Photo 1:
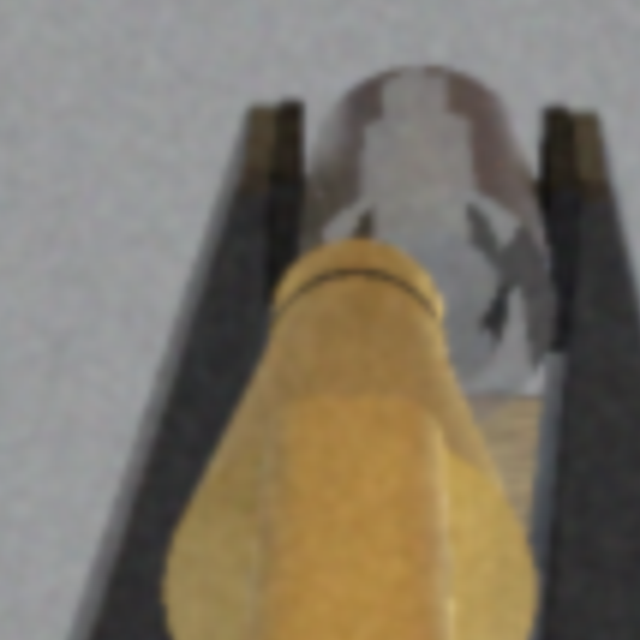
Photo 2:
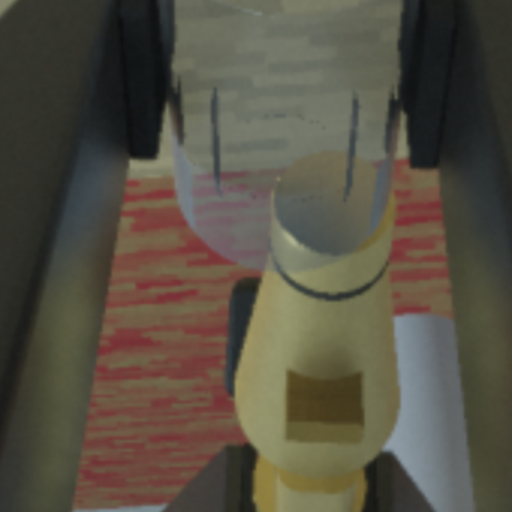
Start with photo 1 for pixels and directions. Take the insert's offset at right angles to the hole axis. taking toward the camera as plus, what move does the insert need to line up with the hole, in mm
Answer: -2.7 mm
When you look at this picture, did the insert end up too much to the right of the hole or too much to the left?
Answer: left
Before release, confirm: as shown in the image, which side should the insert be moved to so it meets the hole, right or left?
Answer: Right
